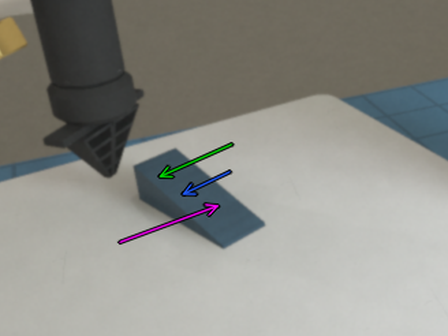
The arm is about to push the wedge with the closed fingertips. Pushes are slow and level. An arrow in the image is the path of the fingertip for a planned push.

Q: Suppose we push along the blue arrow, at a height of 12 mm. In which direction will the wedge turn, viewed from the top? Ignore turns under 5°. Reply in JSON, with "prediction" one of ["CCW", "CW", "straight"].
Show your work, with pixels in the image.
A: The push goes from (229, 171) to (183, 193).
In the image, it goes mostly left.
The center of mass is at (187, 194).
The push's line passes through the center of mass.
Pushing left, through the center of mass, slides it with almost no turn.
Answer: {"prediction": "straight"}
